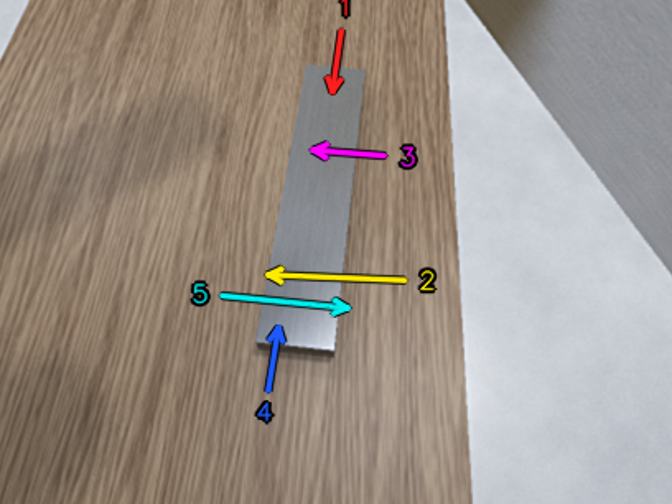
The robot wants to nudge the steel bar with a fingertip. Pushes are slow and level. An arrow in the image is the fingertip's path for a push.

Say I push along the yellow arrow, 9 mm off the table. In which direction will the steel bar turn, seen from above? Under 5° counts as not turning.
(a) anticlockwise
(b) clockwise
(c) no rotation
b
